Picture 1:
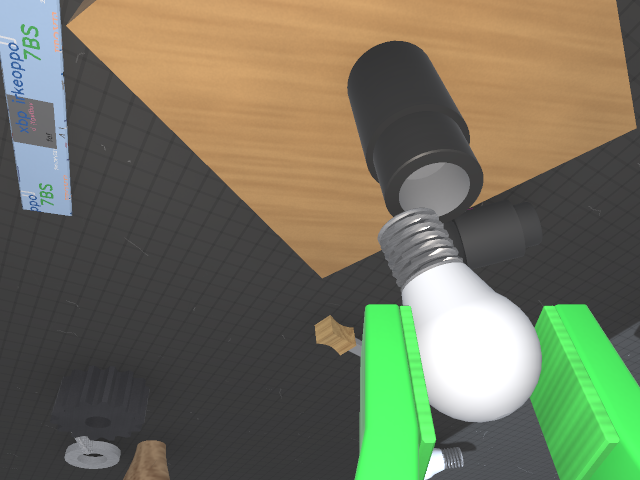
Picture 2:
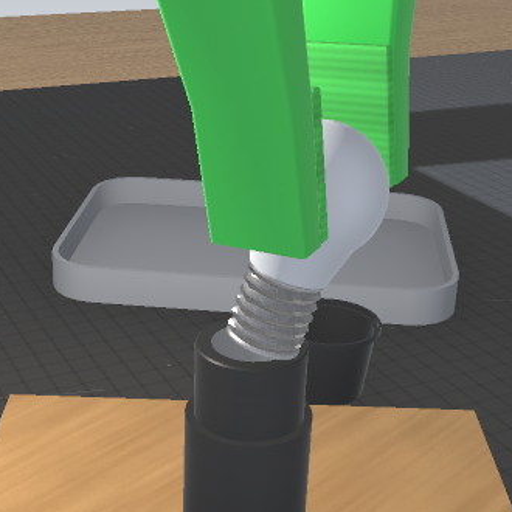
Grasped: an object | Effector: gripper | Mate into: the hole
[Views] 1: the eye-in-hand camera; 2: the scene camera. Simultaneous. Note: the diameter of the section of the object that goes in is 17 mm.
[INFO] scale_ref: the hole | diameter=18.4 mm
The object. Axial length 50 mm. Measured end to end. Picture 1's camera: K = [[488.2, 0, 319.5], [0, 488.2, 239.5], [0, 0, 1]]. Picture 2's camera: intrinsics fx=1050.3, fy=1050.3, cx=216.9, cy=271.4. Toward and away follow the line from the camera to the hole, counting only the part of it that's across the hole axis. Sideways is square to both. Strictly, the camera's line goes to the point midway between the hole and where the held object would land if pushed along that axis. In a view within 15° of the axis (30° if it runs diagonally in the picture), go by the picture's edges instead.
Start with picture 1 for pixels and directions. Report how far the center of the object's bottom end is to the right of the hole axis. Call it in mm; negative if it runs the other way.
-9.5
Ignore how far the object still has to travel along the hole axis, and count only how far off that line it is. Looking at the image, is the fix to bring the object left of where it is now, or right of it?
The fix is to bring it right.
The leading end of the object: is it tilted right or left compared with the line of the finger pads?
Left
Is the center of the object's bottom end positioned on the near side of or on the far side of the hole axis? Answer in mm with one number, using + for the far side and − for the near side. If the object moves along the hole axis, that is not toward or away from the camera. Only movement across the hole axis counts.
3.4
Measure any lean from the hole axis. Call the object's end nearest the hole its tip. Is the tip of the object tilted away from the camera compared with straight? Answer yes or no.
no
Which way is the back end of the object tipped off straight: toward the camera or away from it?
The back end is tipped away from the camera.
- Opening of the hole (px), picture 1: (434, 191)
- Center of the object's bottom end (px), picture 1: (406, 226)
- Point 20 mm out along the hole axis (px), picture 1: (456, 247)
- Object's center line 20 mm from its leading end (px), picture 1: (440, 293)
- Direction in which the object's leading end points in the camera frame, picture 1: [-0.31, -0.80, 0.52]
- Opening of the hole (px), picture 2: (251, 342)
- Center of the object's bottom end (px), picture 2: (261, 342)
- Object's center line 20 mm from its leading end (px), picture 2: (293, 258)
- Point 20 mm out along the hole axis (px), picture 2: (255, 260)
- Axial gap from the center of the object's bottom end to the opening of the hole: 5.2 mm
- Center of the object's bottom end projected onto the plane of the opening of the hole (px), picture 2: (260, 363)
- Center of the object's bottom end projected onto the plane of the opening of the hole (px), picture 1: (402, 213)
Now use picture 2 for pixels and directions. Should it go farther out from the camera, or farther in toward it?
Farther out from the camera, 9.9 mm.
